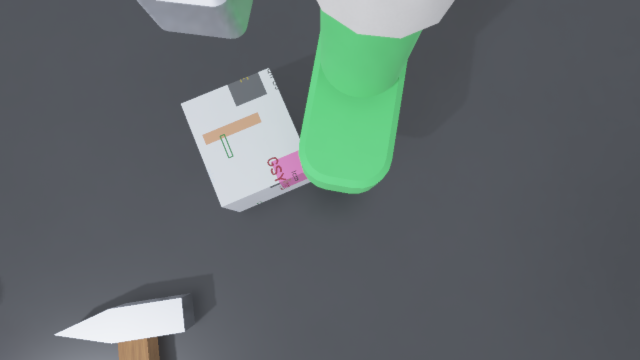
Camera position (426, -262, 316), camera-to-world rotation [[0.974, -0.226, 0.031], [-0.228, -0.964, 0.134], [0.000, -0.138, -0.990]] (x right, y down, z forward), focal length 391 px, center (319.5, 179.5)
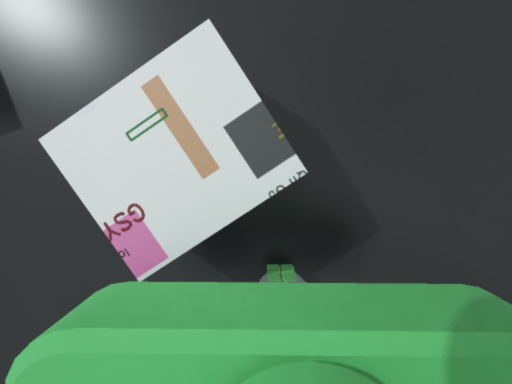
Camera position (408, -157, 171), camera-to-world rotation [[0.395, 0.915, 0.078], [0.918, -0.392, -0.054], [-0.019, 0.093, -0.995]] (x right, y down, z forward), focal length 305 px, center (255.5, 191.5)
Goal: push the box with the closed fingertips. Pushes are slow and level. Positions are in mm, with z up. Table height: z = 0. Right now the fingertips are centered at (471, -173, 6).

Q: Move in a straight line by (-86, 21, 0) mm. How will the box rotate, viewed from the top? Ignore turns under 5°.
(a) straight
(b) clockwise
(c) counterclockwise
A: c

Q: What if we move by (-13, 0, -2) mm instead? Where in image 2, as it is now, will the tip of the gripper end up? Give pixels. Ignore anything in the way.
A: (270, 257)
